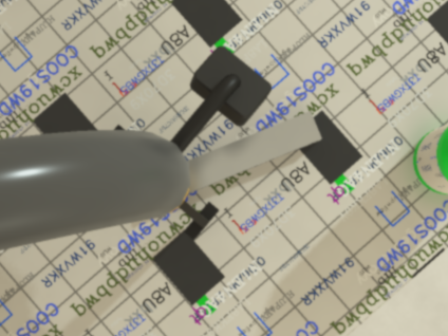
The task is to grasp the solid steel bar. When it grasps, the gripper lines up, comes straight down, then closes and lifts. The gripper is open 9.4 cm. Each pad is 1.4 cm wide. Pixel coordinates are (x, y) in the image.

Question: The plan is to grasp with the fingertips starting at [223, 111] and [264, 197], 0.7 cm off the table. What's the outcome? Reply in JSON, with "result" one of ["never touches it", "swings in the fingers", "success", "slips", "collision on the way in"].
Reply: {"result": "success"}
